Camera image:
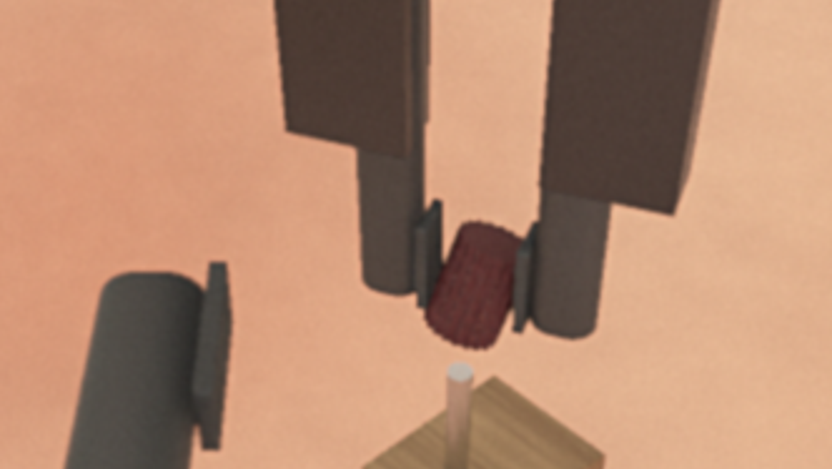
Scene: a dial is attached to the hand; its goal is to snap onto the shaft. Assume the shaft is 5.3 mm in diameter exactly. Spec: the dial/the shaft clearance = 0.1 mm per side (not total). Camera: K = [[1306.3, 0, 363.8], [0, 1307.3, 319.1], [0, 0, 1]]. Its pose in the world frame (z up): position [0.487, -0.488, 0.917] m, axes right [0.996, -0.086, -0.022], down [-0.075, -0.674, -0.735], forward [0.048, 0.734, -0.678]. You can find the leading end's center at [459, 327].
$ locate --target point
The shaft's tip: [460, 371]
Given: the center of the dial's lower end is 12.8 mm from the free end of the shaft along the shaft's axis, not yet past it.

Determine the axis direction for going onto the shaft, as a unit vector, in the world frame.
[0.00, 0.00, -1.00]
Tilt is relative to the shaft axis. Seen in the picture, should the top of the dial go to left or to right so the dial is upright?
left
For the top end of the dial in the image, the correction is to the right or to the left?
left
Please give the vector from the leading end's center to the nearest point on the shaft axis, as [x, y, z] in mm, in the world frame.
[0.6, 1.1, 0.0]
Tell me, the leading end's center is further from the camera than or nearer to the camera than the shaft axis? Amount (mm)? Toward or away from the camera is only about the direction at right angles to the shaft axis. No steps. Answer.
Nearer, 1.2 mm
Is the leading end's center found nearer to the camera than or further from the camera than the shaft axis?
Nearer
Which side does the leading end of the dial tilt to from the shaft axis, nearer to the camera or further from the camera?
Nearer
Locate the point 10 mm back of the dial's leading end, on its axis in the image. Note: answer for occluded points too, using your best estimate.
[478, 284]
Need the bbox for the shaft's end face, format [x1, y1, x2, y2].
[446, 361, 473, 380]
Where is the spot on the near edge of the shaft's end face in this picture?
[459, 380]
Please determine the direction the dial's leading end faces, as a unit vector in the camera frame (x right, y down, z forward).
[-0.31, 0.81, 0.50]
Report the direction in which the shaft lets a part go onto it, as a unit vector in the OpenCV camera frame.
[0.02, 0.73, 0.68]
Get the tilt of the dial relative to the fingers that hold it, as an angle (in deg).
24°
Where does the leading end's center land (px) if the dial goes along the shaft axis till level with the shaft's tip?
[458, 375]
